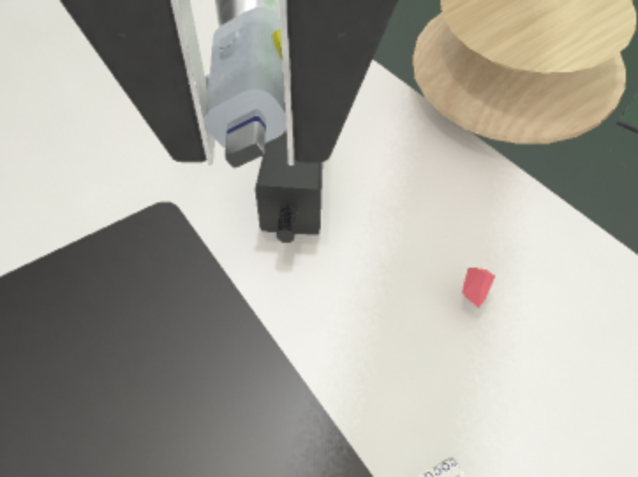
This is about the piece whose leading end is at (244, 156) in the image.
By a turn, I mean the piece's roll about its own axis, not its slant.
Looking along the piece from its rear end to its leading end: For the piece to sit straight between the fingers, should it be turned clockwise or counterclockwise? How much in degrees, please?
counterclockwise, 29°

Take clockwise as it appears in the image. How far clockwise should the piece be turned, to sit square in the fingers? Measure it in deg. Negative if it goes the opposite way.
29
